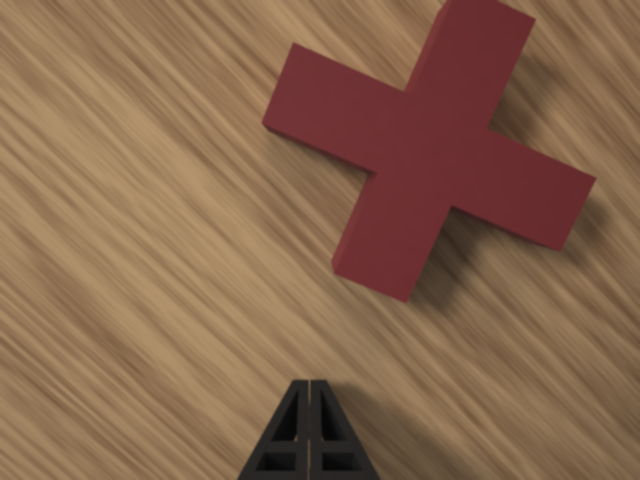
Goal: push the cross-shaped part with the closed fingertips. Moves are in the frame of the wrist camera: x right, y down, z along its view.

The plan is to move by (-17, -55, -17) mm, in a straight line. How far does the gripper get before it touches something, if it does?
All the way

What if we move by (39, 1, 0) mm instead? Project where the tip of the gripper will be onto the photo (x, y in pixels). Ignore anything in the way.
(448, 403)

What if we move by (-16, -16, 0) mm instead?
(250, 342)

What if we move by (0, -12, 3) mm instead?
(309, 354)
